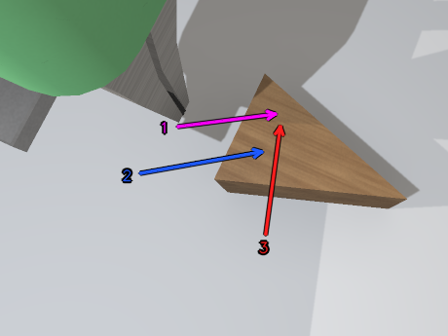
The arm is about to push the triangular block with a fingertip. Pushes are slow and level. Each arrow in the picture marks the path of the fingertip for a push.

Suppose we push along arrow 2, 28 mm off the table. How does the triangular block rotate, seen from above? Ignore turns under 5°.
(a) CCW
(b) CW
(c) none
c
